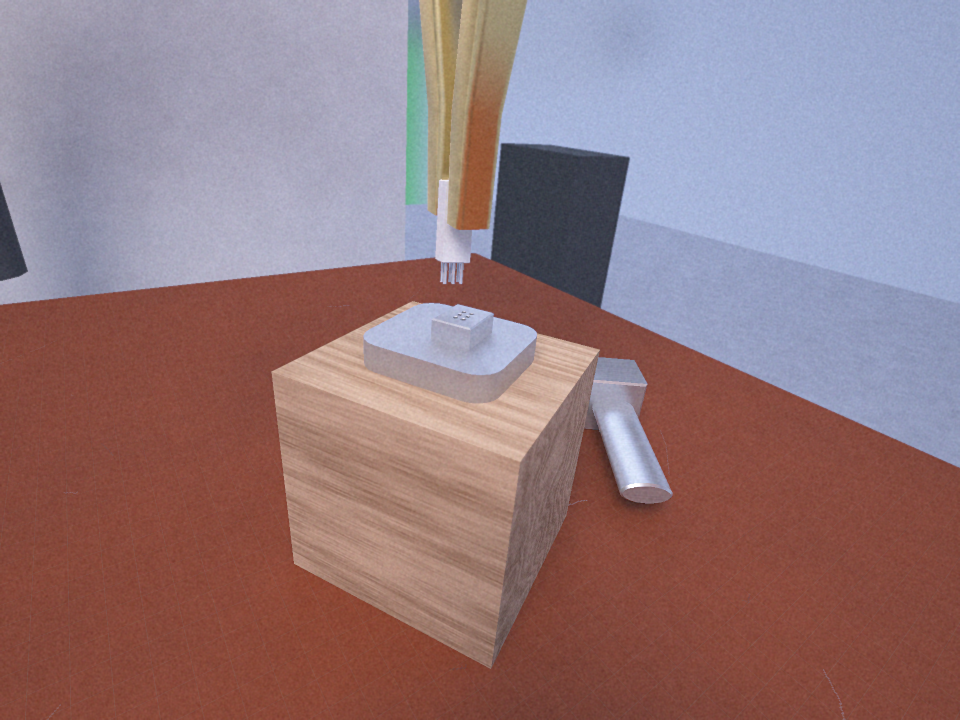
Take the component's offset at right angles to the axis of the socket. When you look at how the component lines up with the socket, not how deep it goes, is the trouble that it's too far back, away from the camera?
Yes
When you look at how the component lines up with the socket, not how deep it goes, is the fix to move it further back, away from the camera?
No
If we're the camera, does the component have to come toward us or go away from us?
toward us
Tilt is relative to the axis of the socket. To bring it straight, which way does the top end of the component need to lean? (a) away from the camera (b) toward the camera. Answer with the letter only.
b
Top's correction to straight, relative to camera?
7° toward the camera.
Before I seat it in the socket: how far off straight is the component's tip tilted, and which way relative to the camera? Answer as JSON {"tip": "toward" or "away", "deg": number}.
{"tip": "toward", "deg": 7}
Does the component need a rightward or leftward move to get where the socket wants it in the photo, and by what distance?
Rightward, 4.2 mm
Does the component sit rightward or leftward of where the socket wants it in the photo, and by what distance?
Leftward, 4.2 mm
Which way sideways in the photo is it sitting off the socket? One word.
left
